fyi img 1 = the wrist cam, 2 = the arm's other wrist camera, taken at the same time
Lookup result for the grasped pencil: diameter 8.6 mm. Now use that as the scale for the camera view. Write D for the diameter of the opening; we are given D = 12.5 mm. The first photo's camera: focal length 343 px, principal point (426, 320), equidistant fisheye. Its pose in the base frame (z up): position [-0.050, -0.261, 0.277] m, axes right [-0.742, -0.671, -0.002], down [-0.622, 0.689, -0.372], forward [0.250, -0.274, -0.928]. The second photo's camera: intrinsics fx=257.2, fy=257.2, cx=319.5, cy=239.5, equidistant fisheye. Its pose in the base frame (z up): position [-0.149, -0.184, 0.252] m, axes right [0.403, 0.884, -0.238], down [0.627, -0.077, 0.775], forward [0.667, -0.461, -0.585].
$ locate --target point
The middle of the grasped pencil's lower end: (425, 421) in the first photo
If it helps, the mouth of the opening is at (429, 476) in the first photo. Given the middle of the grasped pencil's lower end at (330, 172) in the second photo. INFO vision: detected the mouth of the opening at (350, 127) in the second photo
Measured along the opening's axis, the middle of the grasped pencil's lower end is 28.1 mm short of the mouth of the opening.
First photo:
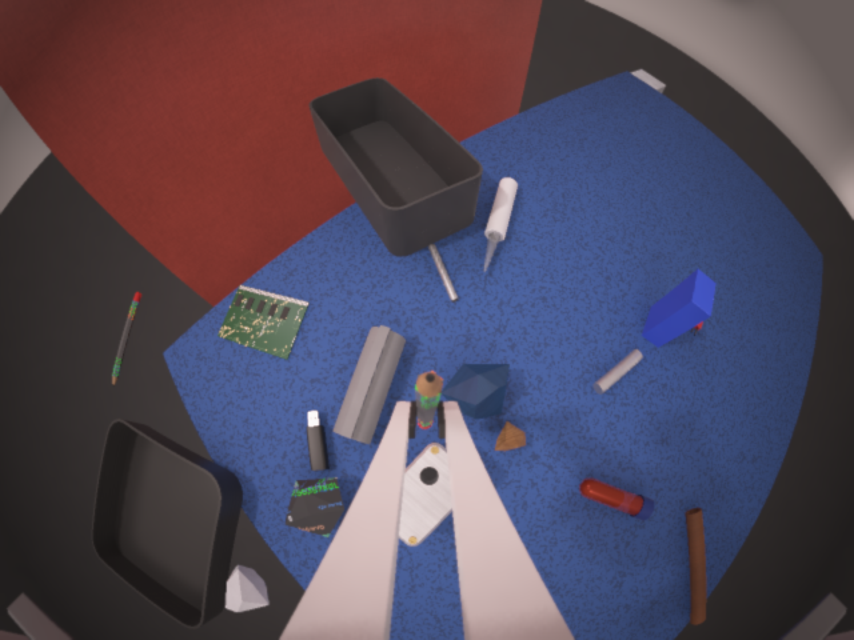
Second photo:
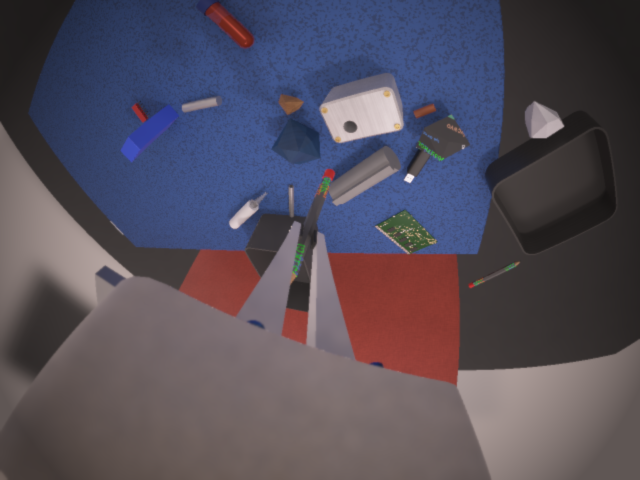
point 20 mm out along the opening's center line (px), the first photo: (429, 478)
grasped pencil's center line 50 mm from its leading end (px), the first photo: (426, 410)
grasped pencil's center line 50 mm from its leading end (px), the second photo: (314, 212)
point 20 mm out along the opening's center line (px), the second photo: (346, 137)
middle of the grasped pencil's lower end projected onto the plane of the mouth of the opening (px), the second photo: (336, 154)
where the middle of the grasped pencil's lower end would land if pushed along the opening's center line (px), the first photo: (425, 425)
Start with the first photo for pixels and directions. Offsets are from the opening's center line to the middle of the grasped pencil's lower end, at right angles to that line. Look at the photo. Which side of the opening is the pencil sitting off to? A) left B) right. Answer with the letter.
A
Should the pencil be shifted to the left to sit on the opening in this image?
No
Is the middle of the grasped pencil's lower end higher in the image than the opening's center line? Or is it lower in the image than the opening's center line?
higher
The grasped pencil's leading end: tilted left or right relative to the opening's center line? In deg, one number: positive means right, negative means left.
-1
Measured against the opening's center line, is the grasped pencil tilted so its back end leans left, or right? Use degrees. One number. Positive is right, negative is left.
+1
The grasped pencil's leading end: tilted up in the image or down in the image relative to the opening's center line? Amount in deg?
down, 1°
